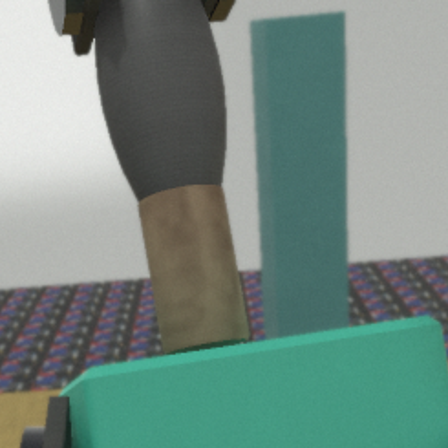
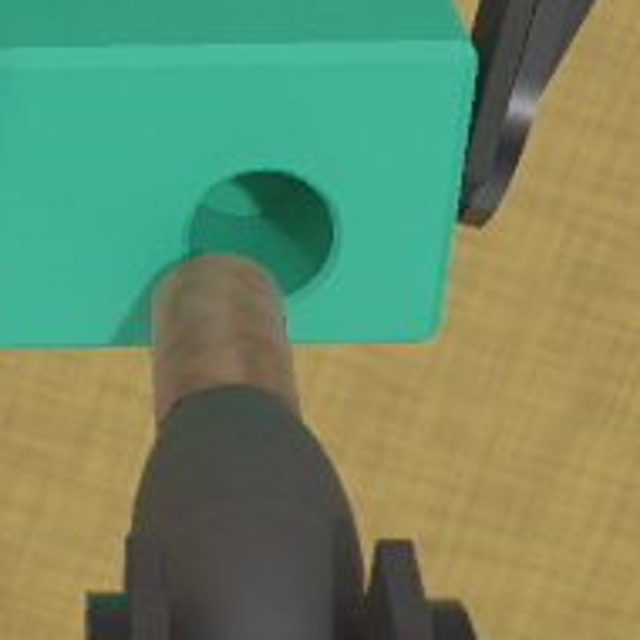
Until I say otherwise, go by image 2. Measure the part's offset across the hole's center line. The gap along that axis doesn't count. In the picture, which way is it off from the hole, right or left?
left
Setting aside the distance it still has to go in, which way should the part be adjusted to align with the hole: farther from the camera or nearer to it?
Nearer
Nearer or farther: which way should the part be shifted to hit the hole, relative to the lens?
Nearer
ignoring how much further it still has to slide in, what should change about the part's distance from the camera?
make it closer
